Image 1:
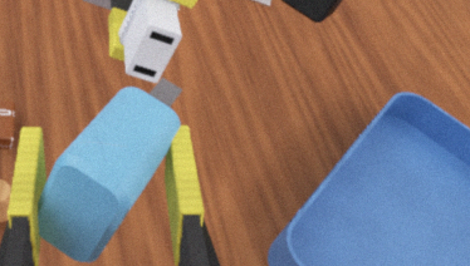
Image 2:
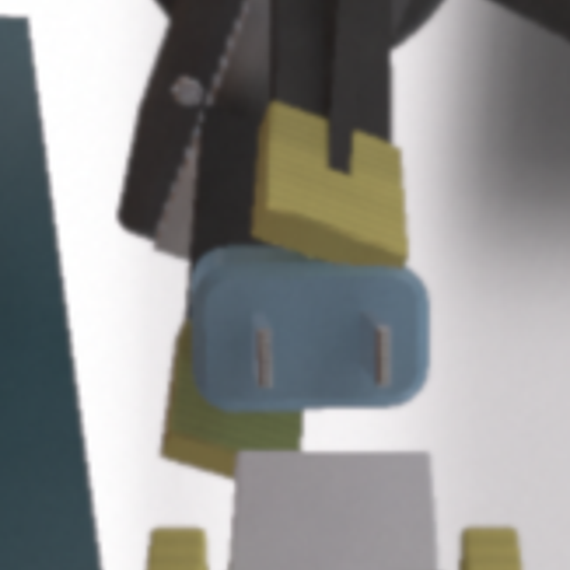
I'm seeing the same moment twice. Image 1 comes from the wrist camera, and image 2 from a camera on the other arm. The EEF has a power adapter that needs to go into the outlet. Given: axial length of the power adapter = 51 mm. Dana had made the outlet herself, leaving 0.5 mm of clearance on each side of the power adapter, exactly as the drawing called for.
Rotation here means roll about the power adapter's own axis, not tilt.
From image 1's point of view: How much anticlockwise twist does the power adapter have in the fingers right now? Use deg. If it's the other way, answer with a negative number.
-22
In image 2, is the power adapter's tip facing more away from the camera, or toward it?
Toward
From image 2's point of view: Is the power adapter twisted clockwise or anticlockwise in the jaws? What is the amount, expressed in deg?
22° anticlockwise
